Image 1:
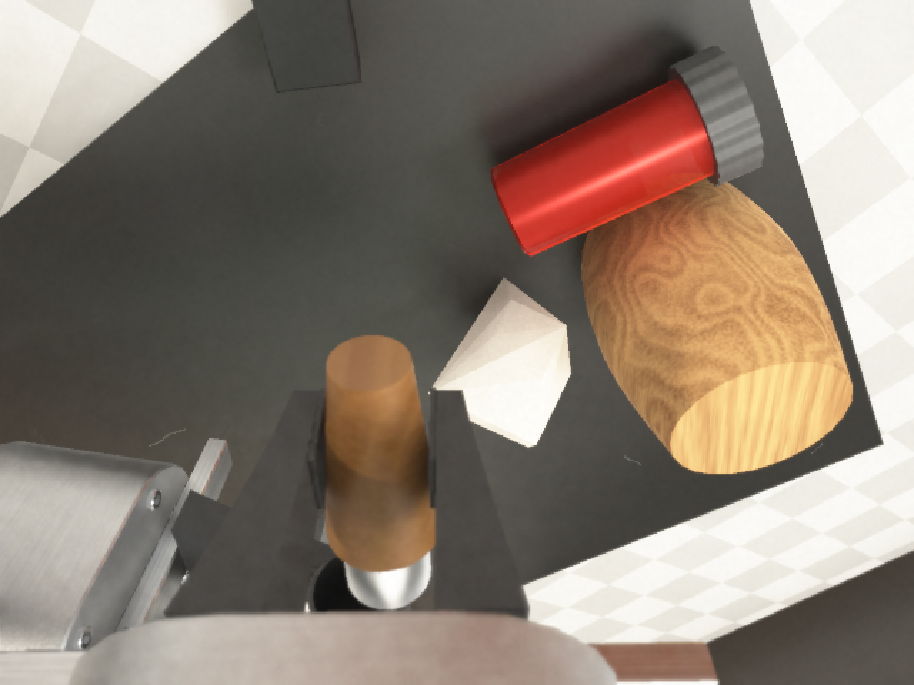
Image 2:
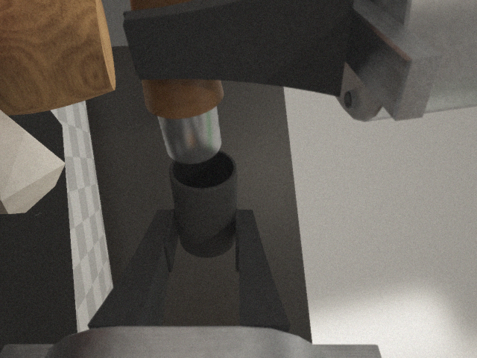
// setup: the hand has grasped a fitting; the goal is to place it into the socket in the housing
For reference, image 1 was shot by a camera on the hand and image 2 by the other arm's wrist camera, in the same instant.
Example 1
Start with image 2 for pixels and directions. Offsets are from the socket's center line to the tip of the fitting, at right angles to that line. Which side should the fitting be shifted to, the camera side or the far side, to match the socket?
The camera side, 7 mm.
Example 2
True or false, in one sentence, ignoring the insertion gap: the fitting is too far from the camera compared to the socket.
True, it is too far from the camera.
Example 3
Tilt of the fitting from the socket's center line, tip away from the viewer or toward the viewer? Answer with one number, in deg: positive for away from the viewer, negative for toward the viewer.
1
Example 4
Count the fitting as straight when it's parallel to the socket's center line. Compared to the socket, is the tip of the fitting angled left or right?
Right.
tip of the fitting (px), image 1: [389, 572]
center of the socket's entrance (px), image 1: [359, 590]
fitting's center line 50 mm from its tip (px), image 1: [373, 412]
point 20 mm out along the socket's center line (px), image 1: [352, 544]
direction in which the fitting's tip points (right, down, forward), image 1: [-0.01, 0.77, 0.64]
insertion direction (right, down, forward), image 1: [-0.03, 0.71, 0.70]
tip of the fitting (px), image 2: [194, 147]
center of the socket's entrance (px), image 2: [203, 167]
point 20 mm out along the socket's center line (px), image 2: [199, 114]
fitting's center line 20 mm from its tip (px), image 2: [183, 93]
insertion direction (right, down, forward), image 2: [-0.01, 0.75, 0.66]
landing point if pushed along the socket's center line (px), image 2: [195, 155]
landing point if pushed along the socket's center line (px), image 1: [389, 580]
